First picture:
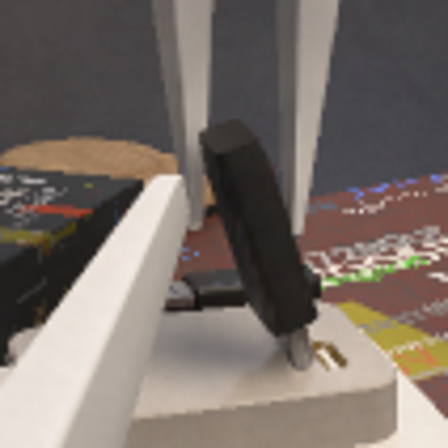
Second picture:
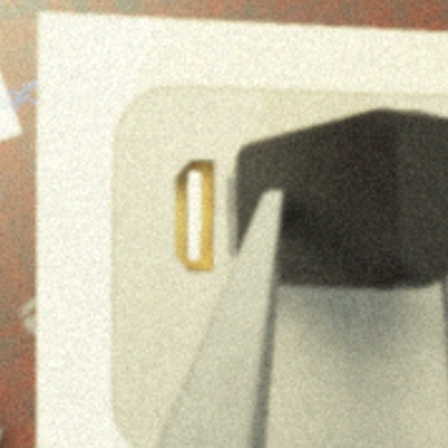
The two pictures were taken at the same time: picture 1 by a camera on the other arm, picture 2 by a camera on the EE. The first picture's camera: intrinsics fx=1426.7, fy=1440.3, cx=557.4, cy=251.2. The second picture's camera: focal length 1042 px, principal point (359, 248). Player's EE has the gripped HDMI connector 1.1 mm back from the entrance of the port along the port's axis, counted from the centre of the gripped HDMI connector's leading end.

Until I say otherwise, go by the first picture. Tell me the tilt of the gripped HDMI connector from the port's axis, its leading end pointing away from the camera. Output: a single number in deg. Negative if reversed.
9

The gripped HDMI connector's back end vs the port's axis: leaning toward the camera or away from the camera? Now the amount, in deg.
Toward, 9 degrees

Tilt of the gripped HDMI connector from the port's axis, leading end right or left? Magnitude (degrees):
Right, 16 degrees

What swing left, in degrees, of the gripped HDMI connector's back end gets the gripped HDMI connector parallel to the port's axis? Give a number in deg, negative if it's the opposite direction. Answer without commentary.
-16

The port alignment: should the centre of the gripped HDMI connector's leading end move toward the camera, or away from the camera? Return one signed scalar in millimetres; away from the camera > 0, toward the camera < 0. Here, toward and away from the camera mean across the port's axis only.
1.8

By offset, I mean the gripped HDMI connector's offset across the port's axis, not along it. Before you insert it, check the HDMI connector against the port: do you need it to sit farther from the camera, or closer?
Farther

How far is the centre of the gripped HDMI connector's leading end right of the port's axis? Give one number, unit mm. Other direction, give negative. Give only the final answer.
-5.8

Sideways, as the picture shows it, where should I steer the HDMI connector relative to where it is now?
Further right
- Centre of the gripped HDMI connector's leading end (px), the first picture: (297, 353)
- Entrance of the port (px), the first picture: (328, 355)
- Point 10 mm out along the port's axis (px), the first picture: (328, 305)
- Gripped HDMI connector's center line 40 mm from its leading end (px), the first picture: (236, 164)
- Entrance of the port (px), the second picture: (194, 216)
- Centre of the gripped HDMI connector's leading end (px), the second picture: (242, 216)
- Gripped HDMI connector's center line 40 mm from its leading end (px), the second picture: (403, 198)
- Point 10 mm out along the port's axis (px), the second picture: (198, 217)
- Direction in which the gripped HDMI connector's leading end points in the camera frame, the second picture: [-0.49, 0.02, 0.87]
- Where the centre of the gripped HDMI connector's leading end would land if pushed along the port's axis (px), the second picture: (241, 216)
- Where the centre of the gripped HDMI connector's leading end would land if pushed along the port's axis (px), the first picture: (297, 358)

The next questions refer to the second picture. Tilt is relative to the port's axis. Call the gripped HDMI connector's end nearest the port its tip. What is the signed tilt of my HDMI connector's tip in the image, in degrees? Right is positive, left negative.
-17°
